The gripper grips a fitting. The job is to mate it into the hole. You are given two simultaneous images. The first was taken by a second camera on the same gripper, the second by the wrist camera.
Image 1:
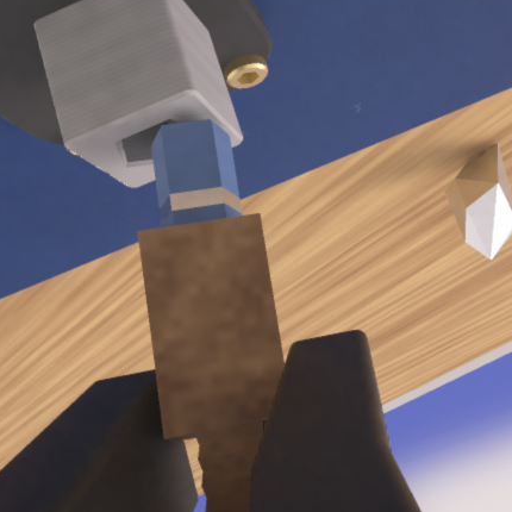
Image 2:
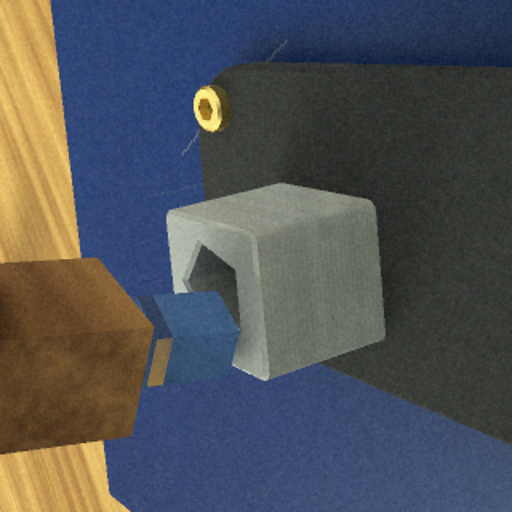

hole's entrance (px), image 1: (160, 144)
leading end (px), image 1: (189, 133)
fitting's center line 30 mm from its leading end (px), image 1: (228, 402)
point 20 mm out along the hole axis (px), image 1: (207, 306)
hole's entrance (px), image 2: (212, 291)
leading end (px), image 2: (217, 333)
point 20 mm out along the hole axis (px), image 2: (43, 341)
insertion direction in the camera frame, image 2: [0.89, -0.17, 0.43]
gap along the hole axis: 0.09 cm
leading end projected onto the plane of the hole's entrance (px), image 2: (224, 331)
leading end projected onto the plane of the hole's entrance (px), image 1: (186, 126)
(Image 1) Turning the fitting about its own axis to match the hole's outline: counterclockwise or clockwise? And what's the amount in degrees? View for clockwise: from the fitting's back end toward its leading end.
counterclockwise, 18°
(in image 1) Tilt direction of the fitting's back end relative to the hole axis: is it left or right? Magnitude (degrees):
left, 8°
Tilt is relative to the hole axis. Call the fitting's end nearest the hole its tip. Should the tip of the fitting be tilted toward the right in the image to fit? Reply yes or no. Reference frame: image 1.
no
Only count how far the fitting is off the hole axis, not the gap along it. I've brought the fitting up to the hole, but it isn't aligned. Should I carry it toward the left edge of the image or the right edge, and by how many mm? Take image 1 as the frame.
The left edge, 3.4 mm
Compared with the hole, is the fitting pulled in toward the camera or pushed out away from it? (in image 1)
Pulled in
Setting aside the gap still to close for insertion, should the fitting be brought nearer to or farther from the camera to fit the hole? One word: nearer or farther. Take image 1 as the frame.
farther
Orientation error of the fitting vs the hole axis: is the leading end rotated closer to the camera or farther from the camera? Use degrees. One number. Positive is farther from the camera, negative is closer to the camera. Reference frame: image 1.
-6
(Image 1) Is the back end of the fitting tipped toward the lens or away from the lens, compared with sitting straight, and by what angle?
Away from the lens, 6°
